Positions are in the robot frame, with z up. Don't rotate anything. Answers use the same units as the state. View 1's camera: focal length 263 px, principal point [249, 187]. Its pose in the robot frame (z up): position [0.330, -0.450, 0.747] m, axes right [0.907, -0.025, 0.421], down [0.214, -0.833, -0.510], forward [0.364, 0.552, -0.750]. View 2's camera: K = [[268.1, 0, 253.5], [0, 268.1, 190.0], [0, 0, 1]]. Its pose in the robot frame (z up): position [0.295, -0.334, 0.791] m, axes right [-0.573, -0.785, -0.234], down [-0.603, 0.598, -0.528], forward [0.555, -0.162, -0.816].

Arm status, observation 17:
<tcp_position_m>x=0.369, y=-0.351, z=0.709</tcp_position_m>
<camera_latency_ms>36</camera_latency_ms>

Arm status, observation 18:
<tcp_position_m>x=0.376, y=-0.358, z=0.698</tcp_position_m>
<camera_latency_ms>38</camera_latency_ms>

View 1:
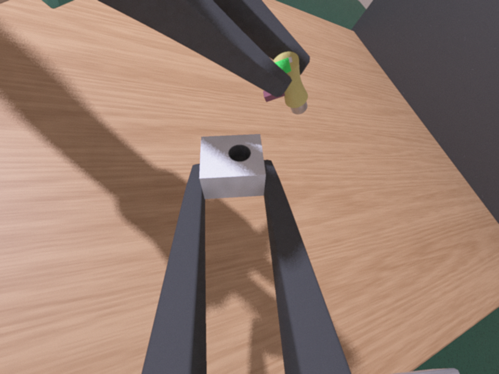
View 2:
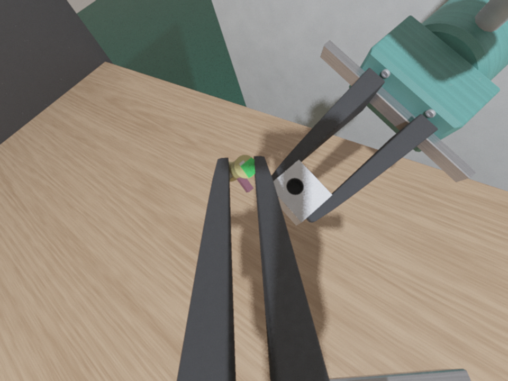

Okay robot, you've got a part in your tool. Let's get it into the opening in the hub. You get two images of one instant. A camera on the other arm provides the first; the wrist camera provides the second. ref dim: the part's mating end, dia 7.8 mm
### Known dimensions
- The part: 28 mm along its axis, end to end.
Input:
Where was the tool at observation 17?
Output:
x=0.369, y=-0.351, z=0.709

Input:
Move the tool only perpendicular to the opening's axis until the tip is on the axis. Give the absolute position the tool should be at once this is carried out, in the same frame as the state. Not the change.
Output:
x=0.350, y=-0.383, z=0.686
